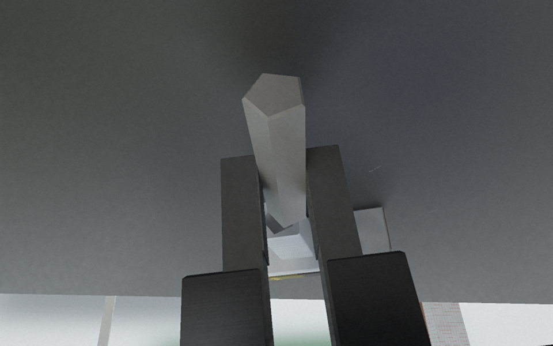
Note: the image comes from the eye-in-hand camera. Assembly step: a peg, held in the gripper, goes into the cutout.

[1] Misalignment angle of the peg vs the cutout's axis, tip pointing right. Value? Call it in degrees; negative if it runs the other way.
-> -11
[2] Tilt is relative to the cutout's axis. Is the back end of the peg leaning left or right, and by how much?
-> Right, 11°
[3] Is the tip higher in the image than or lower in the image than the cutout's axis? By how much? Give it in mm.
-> lower, 11.7 mm
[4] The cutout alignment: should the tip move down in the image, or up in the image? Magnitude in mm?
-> up, 11.7 mm
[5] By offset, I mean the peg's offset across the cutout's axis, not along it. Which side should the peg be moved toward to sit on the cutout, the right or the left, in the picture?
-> left
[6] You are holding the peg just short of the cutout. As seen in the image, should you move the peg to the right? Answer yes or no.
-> No
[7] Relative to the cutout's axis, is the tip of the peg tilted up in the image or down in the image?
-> down
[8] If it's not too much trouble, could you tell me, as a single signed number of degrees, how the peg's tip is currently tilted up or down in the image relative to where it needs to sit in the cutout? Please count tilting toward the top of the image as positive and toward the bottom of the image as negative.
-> -2°
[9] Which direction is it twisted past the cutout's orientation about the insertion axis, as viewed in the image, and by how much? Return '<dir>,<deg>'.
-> counterclockwise,3
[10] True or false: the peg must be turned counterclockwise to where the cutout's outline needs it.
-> False
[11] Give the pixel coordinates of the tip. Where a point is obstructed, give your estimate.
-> [288, 209]
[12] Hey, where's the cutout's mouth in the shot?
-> [278, 218]
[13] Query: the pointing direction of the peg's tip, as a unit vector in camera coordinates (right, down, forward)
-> [0.07, 0.50, 0.86]
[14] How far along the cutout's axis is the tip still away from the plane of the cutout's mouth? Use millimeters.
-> 37.9 mm
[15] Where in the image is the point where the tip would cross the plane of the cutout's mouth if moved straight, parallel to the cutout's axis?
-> [306, 237]
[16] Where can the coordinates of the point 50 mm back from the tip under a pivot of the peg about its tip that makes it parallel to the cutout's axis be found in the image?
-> [247, 146]
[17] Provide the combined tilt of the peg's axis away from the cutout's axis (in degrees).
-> 11°
